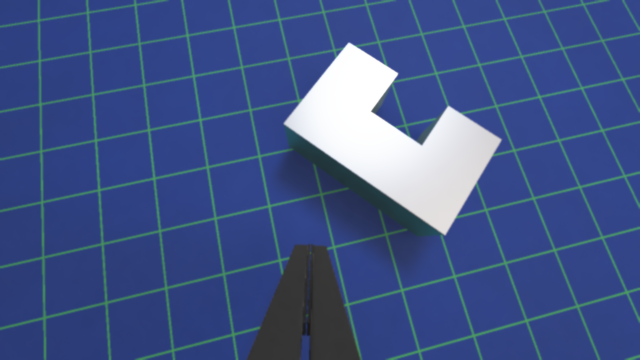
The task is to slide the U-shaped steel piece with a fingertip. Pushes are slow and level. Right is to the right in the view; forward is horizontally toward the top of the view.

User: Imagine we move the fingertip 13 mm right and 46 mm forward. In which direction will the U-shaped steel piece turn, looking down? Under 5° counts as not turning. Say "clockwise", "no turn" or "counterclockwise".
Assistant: clockwise
